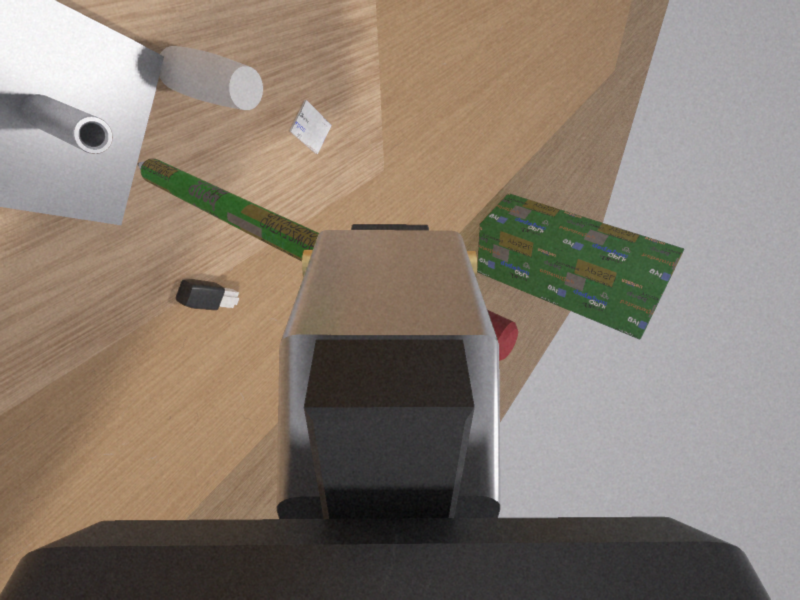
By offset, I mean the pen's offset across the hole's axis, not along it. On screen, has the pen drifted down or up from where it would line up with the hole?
Down
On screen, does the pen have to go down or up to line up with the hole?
Up
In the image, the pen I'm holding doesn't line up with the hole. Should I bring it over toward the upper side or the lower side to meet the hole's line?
upper
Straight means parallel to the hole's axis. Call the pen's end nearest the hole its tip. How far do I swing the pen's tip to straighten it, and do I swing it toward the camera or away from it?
4°, toward the camera
